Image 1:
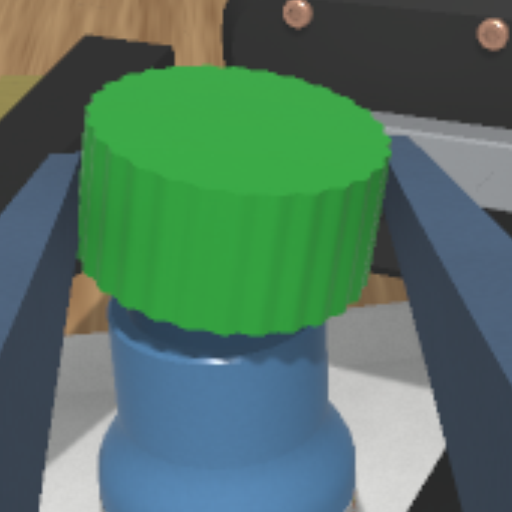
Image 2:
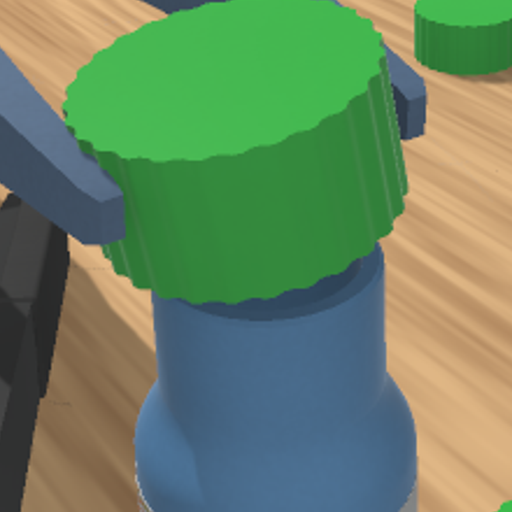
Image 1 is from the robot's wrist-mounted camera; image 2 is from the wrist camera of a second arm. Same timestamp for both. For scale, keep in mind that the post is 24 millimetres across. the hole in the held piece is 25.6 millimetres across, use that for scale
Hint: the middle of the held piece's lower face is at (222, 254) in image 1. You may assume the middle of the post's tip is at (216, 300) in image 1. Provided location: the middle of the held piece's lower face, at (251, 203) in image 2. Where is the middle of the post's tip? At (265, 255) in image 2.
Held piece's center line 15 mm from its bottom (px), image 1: (239, 127)
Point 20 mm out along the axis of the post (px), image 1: (206, 133)
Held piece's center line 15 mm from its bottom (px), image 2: (222, 74)
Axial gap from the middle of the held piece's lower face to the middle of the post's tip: 6.1 mm
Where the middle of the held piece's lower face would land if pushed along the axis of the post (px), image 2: (254, 255)
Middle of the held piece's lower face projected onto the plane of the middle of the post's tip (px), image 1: (225, 302)
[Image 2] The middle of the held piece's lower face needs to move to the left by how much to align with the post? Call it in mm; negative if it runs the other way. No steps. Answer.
-1.1
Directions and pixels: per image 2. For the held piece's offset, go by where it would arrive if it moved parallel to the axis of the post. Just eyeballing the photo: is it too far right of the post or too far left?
It's too far left.
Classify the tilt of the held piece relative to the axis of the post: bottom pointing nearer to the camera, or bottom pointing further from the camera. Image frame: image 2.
Further
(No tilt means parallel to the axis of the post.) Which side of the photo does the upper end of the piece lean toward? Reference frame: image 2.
The left.
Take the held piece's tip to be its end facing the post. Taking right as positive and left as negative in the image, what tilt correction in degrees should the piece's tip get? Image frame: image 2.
-8°
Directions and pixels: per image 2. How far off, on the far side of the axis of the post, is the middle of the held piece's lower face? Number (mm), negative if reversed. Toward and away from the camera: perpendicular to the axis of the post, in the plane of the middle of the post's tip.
0.1
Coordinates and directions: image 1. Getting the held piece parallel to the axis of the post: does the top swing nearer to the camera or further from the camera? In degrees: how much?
Further, 1°
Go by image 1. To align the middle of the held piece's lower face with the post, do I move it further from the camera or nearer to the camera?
Further
